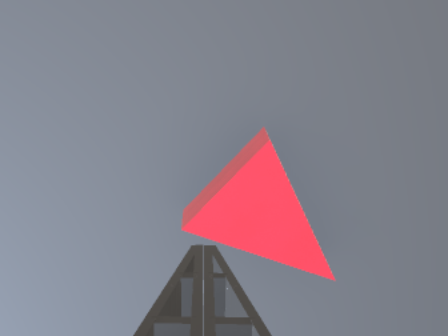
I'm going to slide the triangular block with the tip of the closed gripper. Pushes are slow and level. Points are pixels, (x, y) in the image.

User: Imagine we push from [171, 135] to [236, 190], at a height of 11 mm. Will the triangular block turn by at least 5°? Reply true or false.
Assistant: false
